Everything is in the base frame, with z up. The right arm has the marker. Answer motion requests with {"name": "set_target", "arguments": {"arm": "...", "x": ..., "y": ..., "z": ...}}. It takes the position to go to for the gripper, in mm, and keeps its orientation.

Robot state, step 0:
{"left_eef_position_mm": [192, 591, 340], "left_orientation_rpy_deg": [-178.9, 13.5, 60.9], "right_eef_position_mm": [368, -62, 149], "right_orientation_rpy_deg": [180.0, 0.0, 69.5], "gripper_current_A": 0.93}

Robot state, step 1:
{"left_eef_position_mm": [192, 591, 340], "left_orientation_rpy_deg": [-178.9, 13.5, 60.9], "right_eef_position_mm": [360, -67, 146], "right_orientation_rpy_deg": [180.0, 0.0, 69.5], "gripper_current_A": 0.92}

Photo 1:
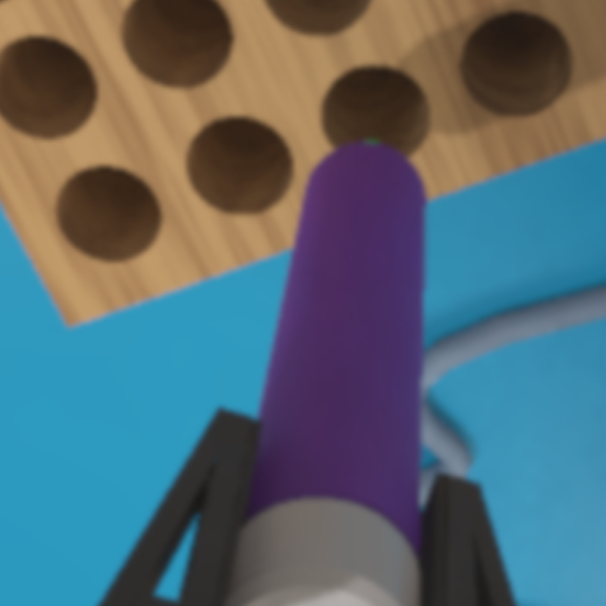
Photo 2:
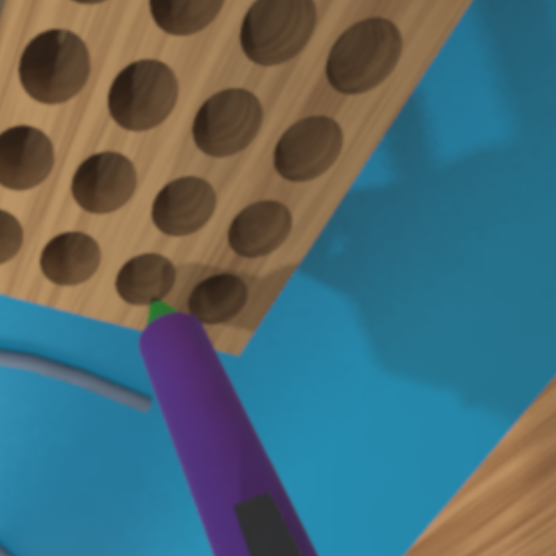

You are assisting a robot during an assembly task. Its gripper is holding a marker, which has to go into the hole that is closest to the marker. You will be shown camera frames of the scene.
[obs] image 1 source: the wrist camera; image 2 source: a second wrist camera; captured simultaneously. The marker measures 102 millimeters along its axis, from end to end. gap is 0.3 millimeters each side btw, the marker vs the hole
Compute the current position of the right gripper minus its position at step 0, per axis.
[-8, -5, -3]
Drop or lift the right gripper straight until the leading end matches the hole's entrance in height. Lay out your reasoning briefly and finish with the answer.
Now at [360, -67, 146]
Move by [0, 0, -10]
x: 360 + 0 = 360
y: -67 + 0 = -67
z: 146 - 10 = 136
=> {"name": "set_target", "arguments": {"arm": "right", "x": 360, "y": -67, "z": 136}}
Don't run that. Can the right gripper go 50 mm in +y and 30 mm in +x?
{"name": "set_target", "arguments": {"arm": "right", "x": 390, "y": -17, "z": 146}}
